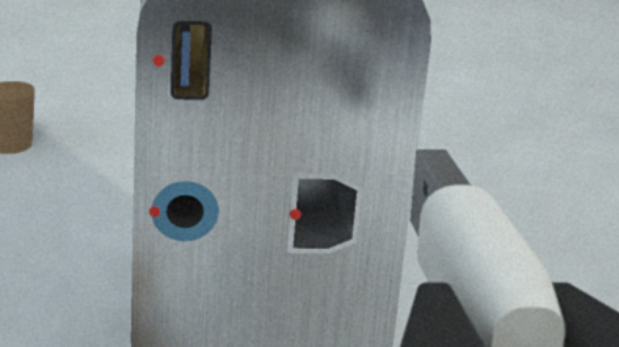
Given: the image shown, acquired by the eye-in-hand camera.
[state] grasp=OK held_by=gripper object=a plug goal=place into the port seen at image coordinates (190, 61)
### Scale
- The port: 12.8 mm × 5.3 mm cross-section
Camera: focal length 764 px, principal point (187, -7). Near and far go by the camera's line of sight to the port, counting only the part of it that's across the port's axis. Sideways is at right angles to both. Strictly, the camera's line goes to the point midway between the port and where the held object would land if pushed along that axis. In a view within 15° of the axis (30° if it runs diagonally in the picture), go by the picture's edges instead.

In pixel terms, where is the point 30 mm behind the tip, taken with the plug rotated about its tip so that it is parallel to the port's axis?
(516, 323)

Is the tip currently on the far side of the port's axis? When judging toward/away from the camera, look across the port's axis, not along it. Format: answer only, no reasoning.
yes

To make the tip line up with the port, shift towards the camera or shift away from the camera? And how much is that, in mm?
towards, 24.0 mm

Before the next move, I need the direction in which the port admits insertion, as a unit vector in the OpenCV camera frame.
[-0.02, -0.26, 0.96]

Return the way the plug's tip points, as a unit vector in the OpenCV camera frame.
[0.00, -0.26, 0.97]

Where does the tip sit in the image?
(427, 185)

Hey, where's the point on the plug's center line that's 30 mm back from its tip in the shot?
(510, 323)

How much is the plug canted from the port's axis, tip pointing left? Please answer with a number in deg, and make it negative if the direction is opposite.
-1

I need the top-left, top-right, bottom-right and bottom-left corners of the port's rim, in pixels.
(176, 24), (208, 25), (205, 96), (174, 95)

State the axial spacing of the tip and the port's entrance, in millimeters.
20.8 mm

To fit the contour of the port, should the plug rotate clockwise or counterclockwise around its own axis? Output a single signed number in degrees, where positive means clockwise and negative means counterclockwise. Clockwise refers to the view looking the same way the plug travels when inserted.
2

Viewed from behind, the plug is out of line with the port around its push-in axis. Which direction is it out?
Counterclockwise

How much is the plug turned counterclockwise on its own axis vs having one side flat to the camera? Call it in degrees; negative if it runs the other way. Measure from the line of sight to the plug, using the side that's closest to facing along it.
-32

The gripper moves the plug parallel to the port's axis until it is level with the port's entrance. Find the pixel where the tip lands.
(388, 125)

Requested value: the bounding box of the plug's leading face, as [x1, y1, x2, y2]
[409, 148, 446, 221]
